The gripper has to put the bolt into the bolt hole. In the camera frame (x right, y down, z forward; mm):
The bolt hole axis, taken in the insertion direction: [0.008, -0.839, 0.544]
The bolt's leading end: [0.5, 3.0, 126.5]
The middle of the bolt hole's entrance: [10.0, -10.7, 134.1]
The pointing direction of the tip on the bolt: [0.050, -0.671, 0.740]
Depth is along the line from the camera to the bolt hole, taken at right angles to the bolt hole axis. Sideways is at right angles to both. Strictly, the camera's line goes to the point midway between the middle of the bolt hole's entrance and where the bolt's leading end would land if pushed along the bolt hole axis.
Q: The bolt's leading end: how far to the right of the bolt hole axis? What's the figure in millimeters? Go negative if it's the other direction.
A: -9
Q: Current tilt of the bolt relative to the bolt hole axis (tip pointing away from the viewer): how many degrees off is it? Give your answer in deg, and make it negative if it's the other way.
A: 15
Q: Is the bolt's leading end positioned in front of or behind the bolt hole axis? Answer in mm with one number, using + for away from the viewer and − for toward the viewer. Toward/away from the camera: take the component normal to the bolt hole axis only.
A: 1
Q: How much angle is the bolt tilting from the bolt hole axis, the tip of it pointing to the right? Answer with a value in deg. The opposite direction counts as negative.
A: 2
